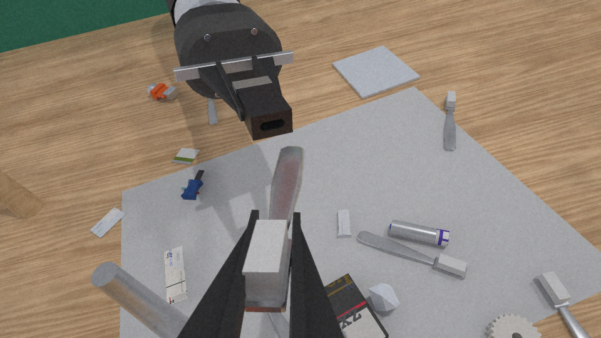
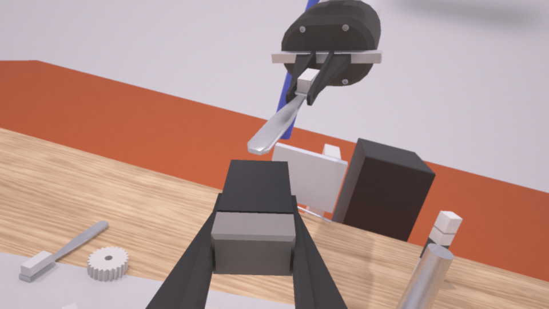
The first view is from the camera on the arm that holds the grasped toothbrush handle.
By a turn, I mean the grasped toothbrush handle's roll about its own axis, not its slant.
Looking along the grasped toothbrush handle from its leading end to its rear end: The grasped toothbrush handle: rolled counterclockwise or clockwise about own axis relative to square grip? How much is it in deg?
clockwise, 7 deg

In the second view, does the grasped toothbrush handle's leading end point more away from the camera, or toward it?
toward
